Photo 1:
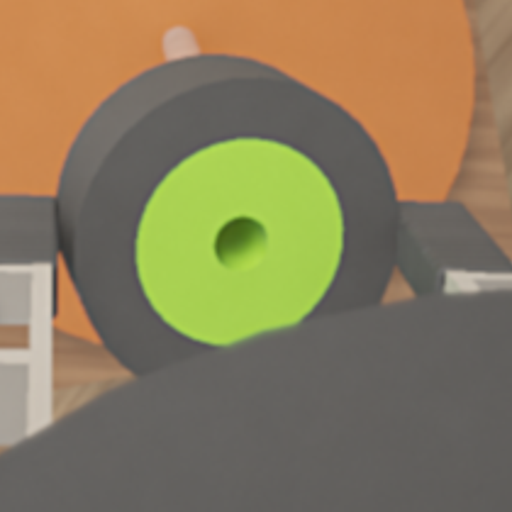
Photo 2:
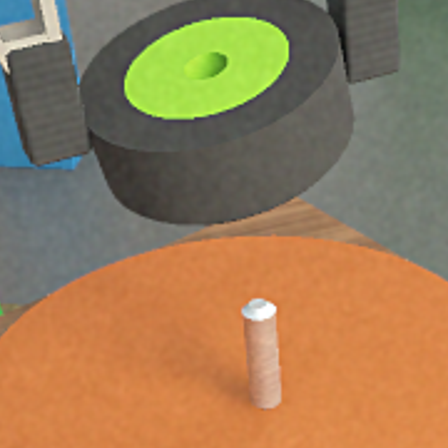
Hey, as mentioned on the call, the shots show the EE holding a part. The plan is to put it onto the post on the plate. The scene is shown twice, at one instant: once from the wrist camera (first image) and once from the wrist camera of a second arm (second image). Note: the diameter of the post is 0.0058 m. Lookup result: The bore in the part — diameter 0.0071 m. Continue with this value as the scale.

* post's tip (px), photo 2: [258, 303]
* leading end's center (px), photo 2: [229, 143]

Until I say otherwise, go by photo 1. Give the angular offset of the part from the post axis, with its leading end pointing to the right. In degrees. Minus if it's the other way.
-13

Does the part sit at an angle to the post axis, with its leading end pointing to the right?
no
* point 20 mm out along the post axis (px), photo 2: [249, 198]

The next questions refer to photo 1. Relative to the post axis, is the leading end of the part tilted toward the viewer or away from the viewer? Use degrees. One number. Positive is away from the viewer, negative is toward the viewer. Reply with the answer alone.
2

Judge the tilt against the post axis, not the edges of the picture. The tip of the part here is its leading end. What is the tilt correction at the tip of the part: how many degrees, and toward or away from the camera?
2° toward the camera
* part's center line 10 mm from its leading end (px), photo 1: [229, 230]

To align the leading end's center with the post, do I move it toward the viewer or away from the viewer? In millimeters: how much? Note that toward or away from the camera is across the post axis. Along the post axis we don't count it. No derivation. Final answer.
toward, 8.1 mm
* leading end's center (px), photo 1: [204, 202]
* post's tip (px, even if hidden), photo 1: [190, 81]
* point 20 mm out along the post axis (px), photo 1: [204, 128]
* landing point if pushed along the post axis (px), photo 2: [241, 280]
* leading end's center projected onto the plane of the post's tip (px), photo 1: [186, 131]
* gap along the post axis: 25.8 mm
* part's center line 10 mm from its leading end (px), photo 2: [213, 90]

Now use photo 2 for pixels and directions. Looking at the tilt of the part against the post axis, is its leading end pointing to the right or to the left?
right
